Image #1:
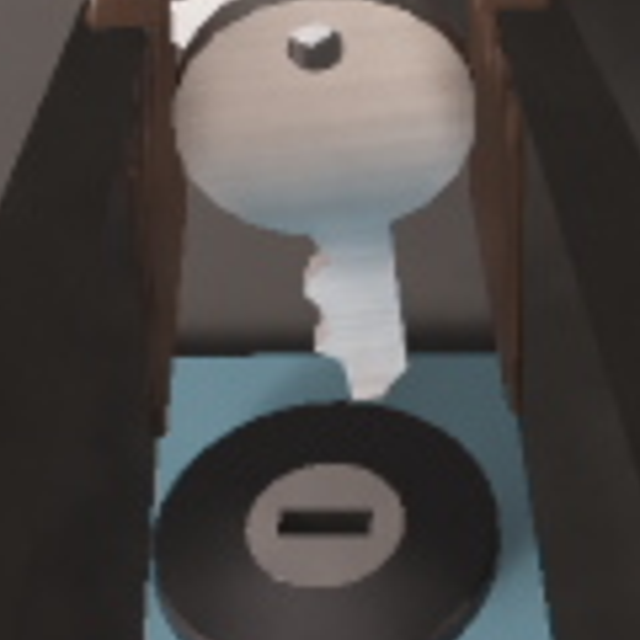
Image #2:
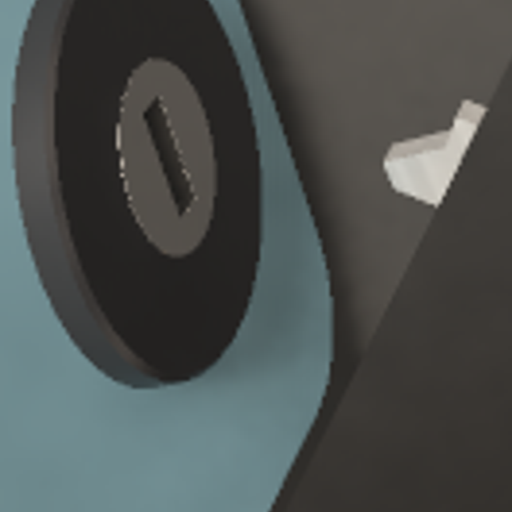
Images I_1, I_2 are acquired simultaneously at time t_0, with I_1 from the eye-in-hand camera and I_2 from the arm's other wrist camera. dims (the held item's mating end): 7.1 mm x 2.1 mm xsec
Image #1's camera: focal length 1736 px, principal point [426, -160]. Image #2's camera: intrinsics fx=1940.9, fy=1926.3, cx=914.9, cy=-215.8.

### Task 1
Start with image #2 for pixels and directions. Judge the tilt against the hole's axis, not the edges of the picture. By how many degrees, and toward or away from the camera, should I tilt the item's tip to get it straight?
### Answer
6 degrees, toward the camera.
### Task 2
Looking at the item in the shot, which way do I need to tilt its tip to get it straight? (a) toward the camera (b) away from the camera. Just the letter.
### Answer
a
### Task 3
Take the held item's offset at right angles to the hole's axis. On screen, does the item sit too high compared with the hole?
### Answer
No
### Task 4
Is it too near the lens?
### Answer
No
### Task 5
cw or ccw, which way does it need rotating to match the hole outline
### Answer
cw
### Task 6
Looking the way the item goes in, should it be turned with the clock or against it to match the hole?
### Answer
With it
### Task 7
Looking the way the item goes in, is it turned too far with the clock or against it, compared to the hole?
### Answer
Against it
